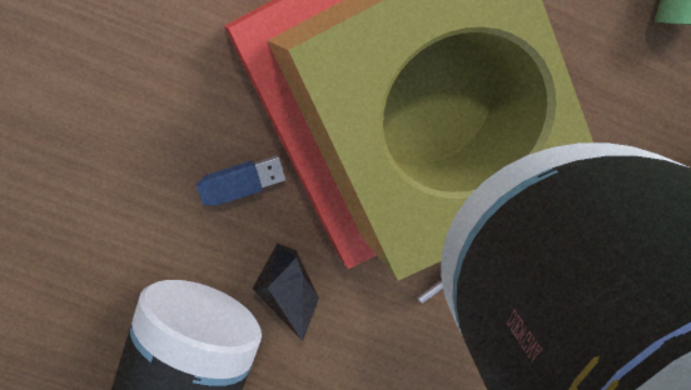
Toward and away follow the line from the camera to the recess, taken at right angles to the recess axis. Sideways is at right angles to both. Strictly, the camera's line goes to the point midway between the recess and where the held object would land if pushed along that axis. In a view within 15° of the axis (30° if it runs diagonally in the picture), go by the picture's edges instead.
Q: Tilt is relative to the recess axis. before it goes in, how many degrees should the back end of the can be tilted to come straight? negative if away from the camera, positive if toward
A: -13°
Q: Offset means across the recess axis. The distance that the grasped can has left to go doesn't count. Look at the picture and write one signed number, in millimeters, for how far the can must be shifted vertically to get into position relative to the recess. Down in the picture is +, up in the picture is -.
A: -22.7 mm
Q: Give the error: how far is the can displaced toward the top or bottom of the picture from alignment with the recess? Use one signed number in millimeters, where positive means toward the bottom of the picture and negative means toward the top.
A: +22.7 mm
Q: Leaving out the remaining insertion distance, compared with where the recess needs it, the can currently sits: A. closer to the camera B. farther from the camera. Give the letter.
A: A
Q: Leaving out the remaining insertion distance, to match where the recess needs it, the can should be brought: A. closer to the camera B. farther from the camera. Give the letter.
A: B
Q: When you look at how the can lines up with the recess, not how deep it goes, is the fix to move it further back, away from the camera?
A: Yes
